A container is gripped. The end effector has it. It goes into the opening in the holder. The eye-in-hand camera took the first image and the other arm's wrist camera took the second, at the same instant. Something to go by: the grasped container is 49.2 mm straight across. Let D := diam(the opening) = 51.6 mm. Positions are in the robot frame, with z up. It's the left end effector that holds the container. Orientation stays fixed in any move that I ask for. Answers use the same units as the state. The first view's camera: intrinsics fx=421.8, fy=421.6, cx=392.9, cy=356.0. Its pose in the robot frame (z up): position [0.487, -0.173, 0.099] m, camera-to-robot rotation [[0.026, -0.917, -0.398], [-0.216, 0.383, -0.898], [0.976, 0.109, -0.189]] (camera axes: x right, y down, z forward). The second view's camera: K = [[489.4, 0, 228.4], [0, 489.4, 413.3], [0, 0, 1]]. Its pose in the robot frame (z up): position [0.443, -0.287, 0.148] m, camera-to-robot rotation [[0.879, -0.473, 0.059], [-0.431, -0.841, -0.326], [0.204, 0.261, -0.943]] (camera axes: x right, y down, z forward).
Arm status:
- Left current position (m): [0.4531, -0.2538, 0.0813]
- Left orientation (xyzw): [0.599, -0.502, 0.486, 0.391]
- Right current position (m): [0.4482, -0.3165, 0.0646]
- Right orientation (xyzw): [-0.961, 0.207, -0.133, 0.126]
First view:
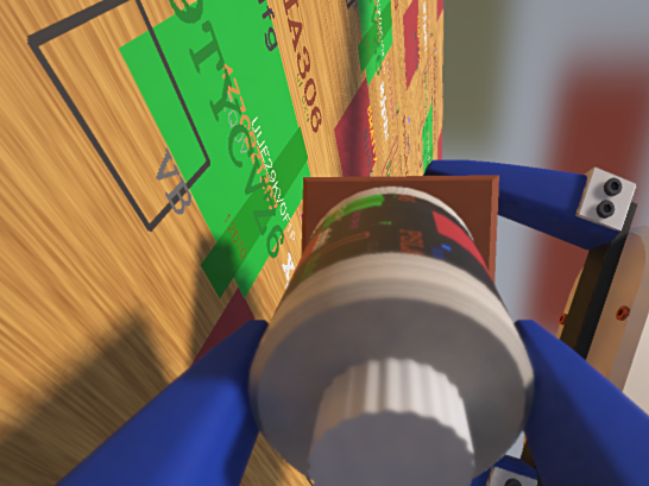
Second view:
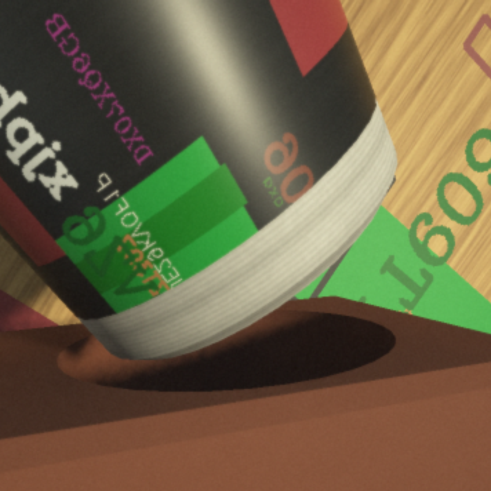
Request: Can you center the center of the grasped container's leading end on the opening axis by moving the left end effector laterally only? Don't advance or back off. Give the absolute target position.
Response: [0.4501, -0.2526, 0.0816]
